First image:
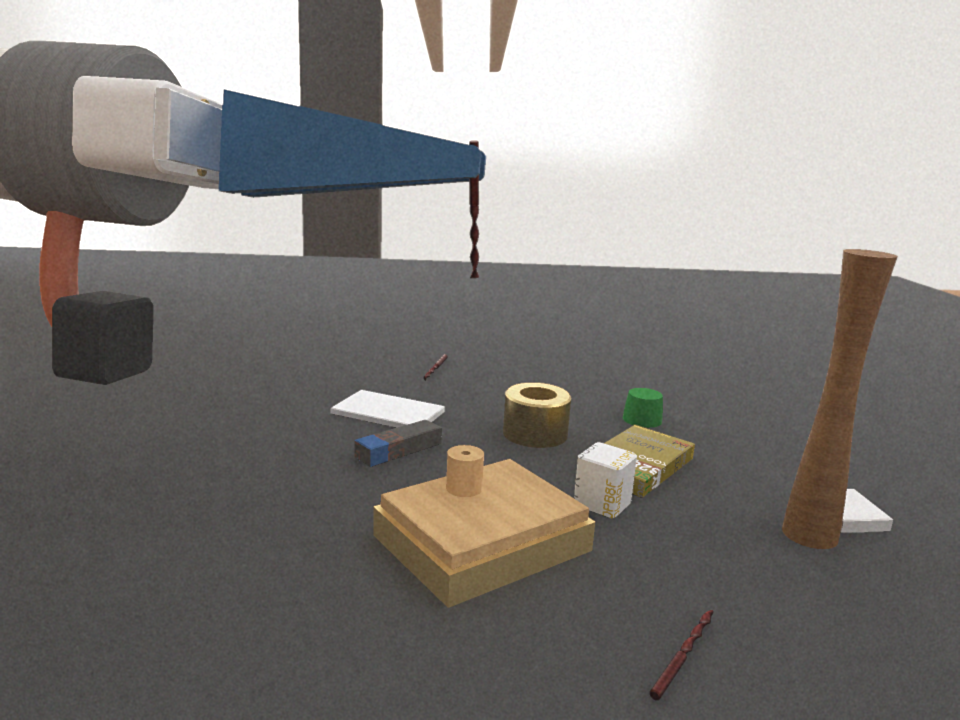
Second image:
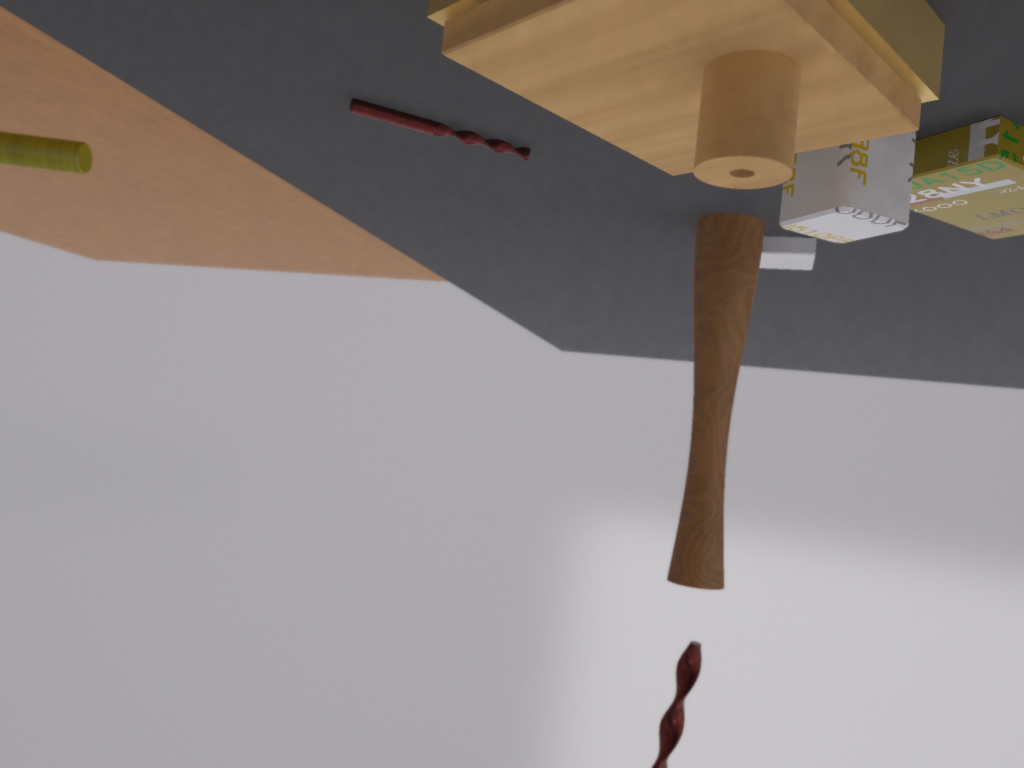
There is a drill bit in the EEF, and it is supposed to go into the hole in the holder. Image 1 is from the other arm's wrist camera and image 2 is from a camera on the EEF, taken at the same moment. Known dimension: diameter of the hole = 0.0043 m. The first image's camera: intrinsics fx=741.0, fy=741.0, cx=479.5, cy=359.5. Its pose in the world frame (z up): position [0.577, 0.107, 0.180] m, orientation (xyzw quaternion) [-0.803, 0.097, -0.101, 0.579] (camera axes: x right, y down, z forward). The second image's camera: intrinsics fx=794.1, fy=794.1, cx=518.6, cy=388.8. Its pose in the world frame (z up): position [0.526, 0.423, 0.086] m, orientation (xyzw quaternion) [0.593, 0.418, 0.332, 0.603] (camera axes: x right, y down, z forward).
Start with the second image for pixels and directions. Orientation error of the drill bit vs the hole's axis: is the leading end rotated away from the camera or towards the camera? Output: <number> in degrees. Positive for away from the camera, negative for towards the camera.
4
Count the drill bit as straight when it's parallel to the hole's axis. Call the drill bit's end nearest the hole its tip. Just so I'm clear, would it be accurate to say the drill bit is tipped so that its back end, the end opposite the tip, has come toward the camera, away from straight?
Yes
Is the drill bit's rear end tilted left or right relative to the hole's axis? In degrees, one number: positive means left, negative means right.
10
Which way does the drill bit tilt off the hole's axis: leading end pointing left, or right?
right
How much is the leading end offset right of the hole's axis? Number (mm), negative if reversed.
-0.1
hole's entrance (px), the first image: (465, 452)
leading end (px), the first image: (474, 277)
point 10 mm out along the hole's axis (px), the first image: (466, 432)
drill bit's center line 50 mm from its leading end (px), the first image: (474, 154)
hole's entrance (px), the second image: (742, 173)
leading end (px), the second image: (695, 643)
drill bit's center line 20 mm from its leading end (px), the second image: (661, 762)
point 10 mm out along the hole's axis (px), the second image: (736, 231)
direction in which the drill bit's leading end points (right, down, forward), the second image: [0.30, -0.95, 0.07]
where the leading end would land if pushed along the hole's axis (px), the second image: (741, 173)
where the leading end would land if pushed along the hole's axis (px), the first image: (466, 453)
